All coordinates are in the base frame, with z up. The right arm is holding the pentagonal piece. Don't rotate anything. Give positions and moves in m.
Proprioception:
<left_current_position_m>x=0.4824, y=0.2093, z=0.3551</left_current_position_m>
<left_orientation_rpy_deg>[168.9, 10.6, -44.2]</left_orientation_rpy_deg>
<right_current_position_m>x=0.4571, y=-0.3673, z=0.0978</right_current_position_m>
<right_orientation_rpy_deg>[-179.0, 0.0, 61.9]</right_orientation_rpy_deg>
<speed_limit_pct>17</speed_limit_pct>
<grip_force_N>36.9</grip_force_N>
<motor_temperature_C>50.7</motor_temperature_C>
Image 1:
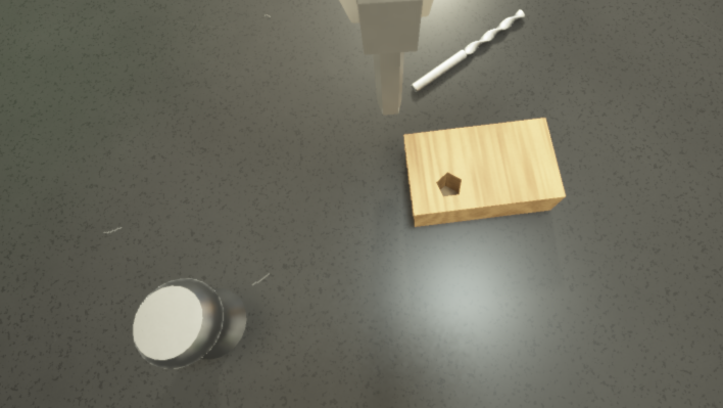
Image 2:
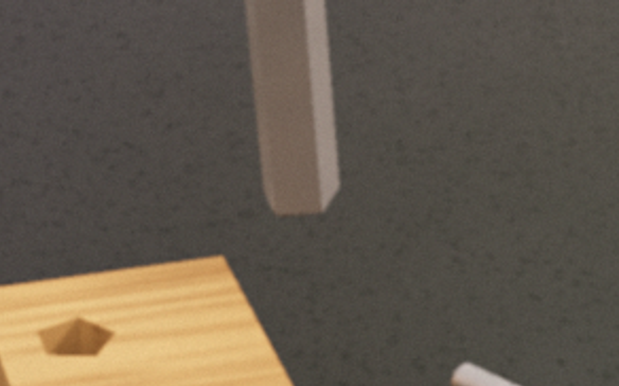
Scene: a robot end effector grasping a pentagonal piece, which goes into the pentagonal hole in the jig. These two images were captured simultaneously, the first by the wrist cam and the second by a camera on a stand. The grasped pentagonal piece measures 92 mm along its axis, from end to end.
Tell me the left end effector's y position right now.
0.2093 m
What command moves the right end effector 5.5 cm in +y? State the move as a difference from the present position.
x=0.0000, y=0.0550, z=0.0000
